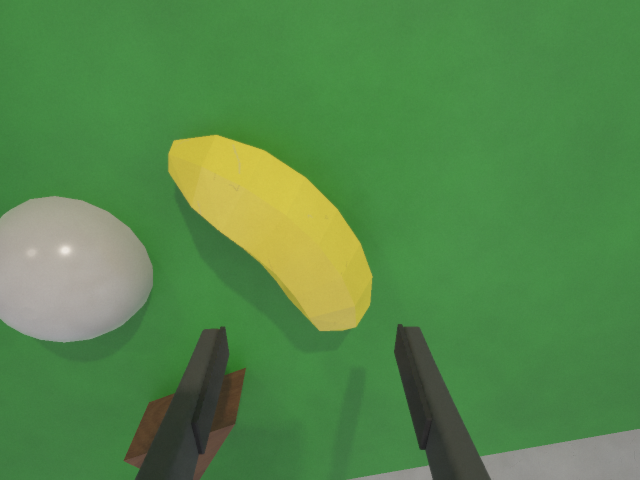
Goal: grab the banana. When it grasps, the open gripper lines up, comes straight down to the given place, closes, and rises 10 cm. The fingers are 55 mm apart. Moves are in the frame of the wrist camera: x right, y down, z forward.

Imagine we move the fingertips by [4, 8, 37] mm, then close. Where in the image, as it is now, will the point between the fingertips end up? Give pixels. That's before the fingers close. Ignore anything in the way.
[324, 335]

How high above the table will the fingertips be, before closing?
15 mm

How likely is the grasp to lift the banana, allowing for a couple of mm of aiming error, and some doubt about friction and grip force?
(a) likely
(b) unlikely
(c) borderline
b

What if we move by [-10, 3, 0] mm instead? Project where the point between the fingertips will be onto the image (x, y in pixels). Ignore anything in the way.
[281, 346]

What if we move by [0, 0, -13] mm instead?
[311, 350]

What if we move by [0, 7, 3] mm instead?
[312, 358]

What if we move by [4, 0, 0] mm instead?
[323, 339]
